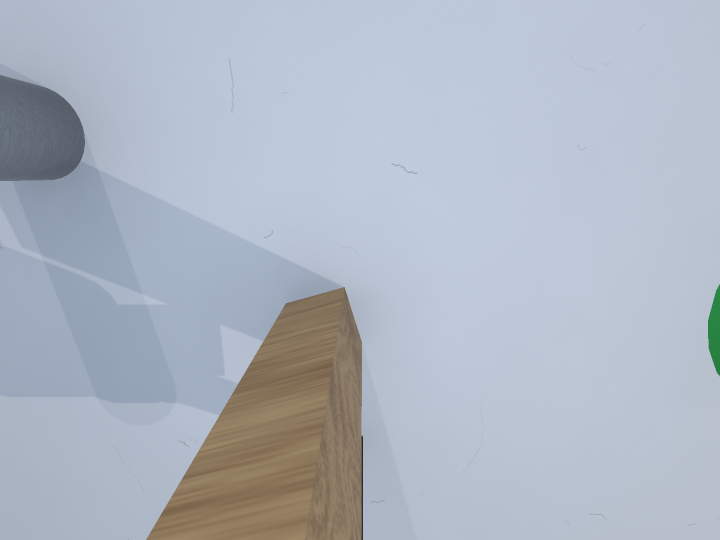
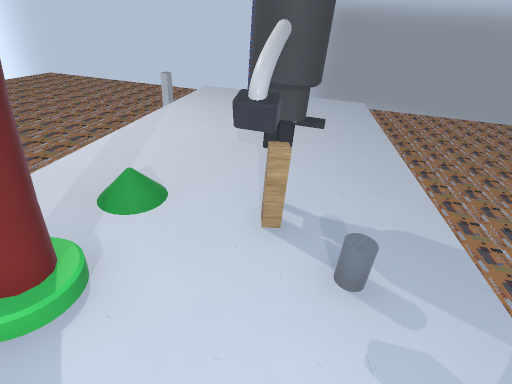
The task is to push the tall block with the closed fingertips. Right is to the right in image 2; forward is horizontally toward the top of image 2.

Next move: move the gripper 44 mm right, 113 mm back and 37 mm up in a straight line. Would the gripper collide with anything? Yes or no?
Yes
